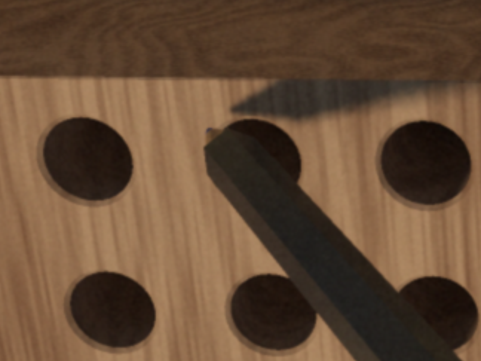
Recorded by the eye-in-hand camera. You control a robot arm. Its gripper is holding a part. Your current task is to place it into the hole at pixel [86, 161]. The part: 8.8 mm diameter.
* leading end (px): (208, 130)
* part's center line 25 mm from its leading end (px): (257, 186)
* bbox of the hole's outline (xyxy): [41, 118, 131, 202]
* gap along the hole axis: 5.5 mm
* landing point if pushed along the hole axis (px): (219, 118)
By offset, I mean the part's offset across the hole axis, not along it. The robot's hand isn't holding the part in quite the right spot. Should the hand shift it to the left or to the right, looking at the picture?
It should shift it to the left.
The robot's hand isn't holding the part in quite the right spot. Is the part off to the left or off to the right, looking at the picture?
It's off to the right.
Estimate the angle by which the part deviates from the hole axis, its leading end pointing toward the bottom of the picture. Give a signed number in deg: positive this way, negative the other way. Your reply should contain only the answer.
-1.2
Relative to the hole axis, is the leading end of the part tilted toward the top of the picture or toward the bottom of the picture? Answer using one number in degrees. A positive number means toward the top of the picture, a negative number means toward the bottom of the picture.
+1.2
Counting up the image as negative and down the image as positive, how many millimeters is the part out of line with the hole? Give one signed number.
-7.7 mm
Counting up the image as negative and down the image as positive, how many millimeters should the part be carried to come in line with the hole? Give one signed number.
+7.7 mm
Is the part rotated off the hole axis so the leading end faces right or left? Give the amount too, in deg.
left, 33.0°
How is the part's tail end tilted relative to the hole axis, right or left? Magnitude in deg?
right, 33.0°
